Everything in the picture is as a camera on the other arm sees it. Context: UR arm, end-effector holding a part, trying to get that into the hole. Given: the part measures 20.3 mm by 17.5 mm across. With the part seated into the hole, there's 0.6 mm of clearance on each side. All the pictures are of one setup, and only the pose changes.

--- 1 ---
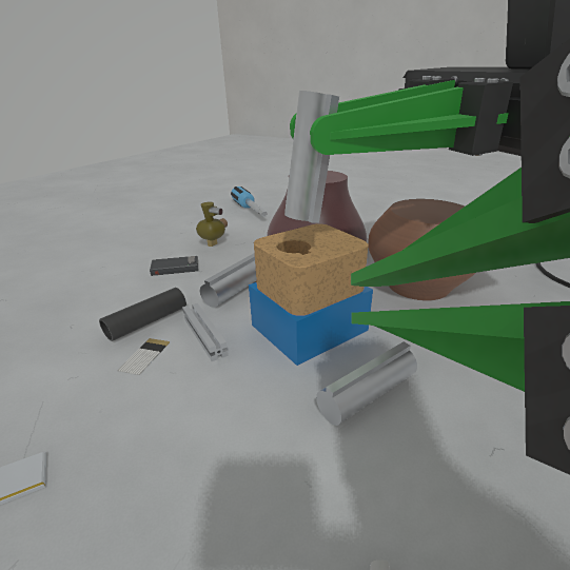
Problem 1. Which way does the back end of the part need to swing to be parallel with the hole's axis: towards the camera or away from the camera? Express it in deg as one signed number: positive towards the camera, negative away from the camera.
6
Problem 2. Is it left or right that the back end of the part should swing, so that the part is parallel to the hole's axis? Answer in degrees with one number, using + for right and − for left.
-8
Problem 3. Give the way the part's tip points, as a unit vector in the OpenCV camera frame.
[-0.15, 0.88, 0.45]

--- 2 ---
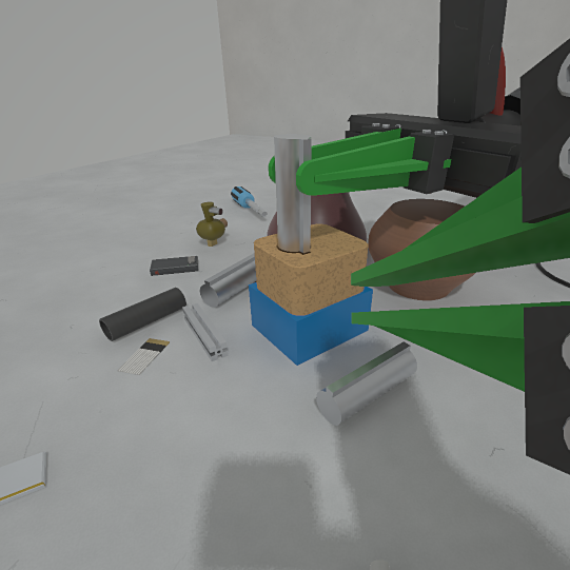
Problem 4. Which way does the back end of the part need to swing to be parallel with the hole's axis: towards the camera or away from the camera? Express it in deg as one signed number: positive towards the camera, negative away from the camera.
0
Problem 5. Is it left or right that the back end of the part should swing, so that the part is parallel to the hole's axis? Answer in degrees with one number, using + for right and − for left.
0
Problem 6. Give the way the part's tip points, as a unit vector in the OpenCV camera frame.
[-0.01, 0.84, 0.54]

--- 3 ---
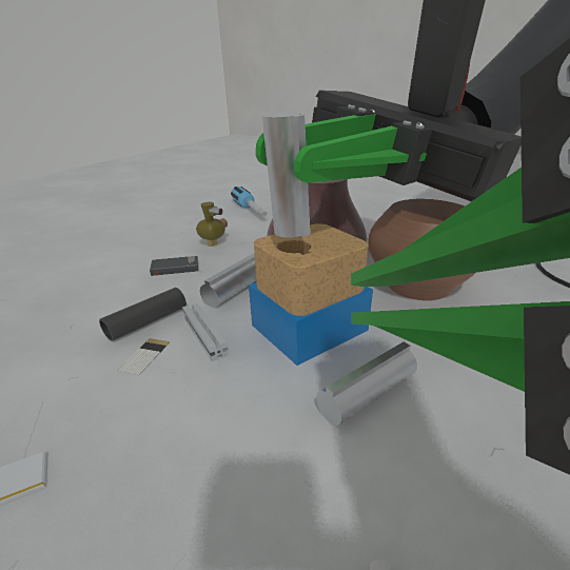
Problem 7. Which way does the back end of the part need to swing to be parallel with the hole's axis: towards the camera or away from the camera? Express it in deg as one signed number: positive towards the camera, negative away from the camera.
-2
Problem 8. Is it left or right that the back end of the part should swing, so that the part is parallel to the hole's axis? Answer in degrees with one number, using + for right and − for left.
3
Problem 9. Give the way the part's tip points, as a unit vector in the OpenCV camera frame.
[0.04, 0.82, 0.57]

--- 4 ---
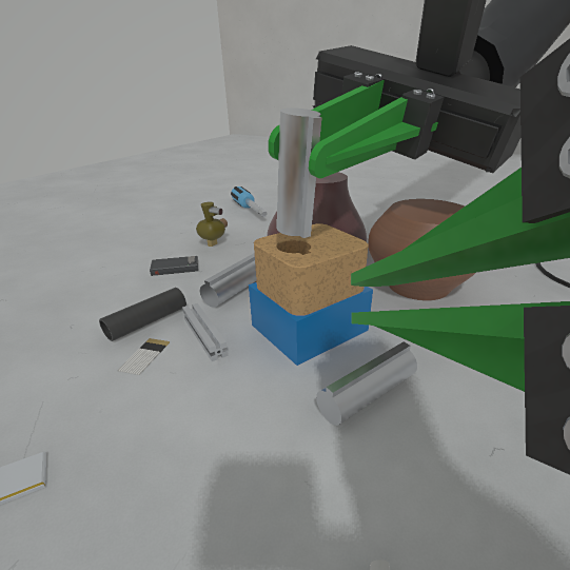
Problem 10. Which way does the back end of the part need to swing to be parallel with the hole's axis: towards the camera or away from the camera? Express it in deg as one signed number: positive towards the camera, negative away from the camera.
-6
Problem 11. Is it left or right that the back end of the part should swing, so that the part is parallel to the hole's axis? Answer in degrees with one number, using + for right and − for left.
-4
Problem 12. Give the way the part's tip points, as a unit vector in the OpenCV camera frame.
[-0.09, 0.78, 0.62]

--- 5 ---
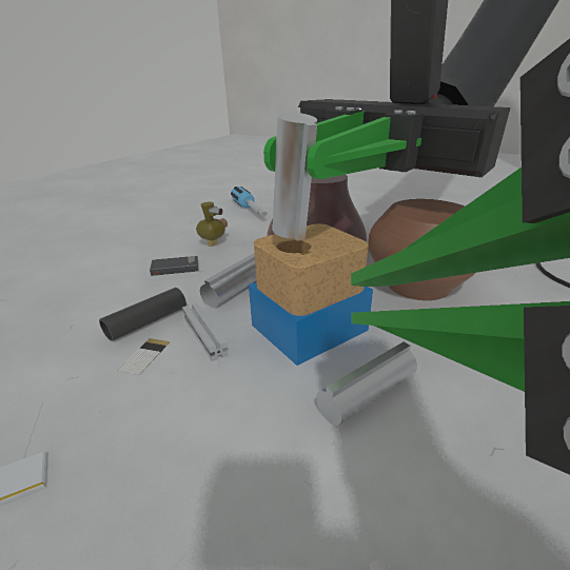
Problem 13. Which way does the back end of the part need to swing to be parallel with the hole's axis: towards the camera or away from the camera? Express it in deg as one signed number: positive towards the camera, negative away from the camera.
-8
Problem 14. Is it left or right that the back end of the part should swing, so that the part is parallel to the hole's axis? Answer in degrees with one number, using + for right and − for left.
-5
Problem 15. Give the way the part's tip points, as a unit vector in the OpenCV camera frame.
[-0.11, 0.76, 0.65]

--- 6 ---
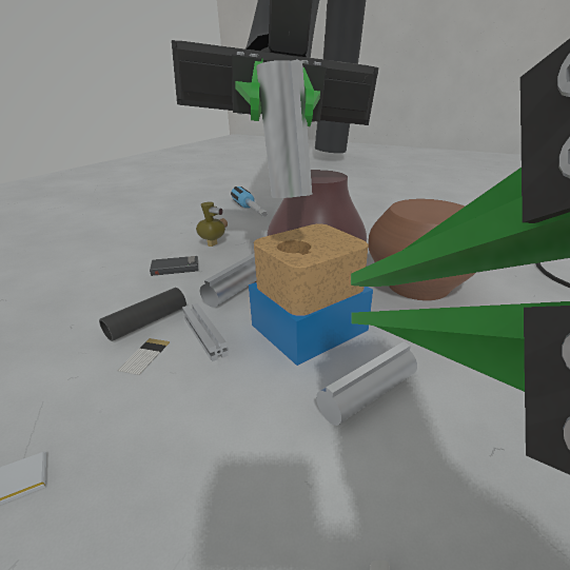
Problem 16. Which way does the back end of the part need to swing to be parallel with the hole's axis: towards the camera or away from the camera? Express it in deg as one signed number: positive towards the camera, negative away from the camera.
9
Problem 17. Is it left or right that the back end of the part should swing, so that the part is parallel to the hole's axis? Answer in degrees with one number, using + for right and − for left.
5
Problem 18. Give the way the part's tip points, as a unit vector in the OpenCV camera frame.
[0.08, 0.91, 0.40]

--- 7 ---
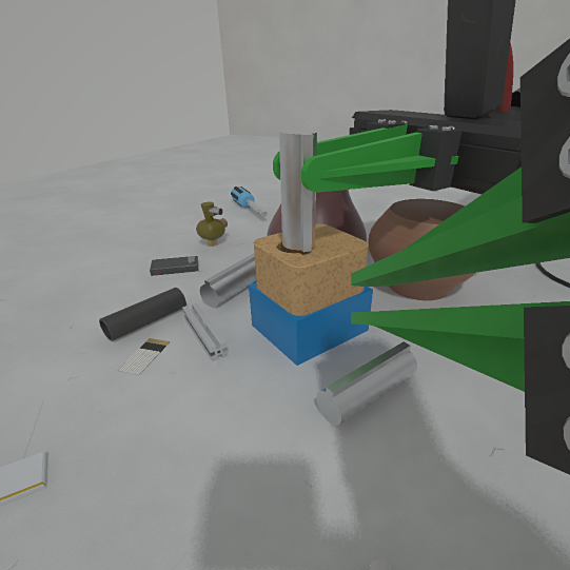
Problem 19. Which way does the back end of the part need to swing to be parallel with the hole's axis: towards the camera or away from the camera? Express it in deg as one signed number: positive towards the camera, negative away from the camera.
0
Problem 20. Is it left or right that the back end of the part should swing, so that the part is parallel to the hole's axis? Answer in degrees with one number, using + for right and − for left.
0
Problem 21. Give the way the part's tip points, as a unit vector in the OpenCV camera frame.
[-0.01, 0.84, 0.54]
